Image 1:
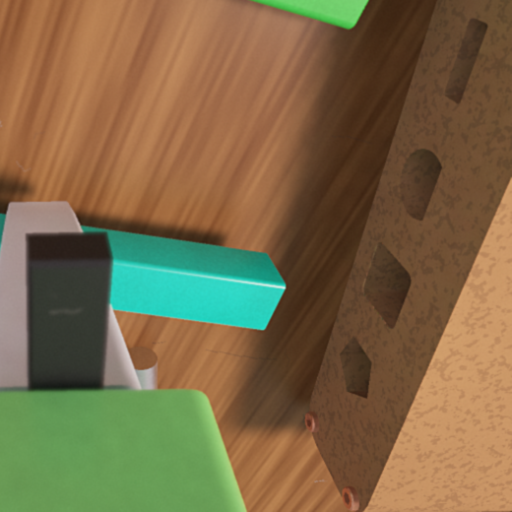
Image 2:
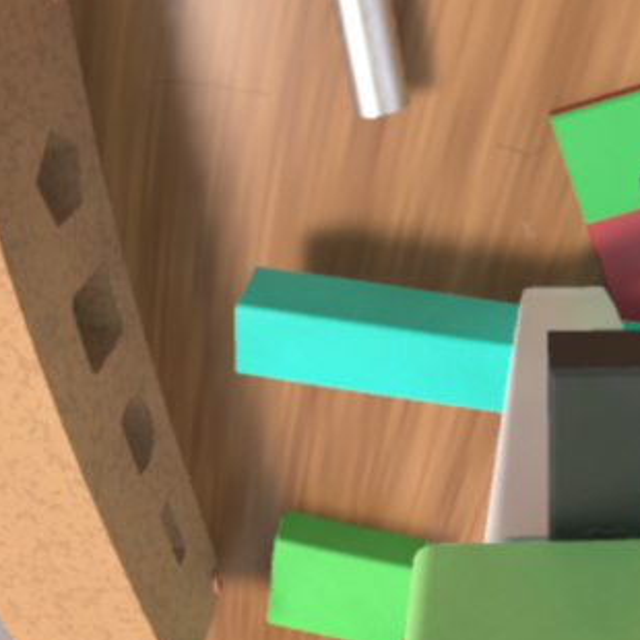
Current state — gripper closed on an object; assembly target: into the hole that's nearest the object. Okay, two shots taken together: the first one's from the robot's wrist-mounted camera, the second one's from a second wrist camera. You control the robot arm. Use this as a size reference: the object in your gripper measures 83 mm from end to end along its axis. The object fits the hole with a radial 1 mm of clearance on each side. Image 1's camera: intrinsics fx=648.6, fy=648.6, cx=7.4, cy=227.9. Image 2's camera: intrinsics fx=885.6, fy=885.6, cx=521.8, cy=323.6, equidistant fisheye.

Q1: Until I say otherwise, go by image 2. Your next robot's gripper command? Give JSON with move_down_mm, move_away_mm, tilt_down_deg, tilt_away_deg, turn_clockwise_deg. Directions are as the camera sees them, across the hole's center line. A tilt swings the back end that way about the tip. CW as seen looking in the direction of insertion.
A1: {"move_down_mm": -0.8, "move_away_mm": 1.2, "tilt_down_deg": -10, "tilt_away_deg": -6, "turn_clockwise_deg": 0}
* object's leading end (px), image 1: (264, 290)
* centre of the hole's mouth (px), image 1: (385, 285)
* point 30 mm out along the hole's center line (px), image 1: (260, 287)
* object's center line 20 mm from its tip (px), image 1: (185, 279)
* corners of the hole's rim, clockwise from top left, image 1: (378, 239), (412, 278), (391, 332), (361, 291)
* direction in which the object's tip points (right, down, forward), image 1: [0.99, 0.14, 0.09]
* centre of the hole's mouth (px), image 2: (99, 317)
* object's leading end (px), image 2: (246, 318)
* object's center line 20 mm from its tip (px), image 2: (360, 335)
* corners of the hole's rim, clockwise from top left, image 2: (105, 257), (125, 330), (94, 378), (70, 302)
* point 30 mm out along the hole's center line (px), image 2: (251, 313)
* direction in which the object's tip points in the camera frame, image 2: [-0.99, -0.15, -0.09]
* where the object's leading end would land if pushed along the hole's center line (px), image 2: (96, 321)
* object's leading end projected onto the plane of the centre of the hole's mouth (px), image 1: (388, 288)

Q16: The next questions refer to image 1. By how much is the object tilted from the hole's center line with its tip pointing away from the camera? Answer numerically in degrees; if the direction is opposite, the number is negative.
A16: 7

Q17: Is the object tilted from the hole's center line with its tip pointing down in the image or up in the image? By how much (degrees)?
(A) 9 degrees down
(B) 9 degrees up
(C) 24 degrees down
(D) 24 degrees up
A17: A
